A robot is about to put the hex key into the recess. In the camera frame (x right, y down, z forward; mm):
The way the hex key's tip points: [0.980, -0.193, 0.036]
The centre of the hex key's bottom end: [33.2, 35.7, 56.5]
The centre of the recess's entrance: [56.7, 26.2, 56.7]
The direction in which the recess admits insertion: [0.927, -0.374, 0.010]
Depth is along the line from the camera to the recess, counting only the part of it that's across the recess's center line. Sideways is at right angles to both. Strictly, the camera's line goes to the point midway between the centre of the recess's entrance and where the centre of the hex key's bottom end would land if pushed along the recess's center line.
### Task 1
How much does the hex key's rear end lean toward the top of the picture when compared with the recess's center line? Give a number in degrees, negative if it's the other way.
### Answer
+7

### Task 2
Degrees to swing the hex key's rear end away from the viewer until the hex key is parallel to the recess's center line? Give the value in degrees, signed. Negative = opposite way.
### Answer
+8

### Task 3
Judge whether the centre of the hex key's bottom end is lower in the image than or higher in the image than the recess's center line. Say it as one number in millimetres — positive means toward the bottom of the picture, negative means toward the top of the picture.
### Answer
0
